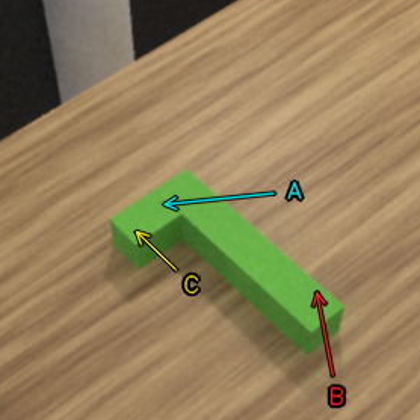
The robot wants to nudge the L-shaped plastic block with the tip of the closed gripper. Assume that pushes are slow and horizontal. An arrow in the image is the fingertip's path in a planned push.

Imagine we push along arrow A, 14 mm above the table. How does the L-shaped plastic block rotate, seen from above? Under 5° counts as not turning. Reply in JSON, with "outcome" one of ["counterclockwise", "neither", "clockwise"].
{"outcome": "counterclockwise"}
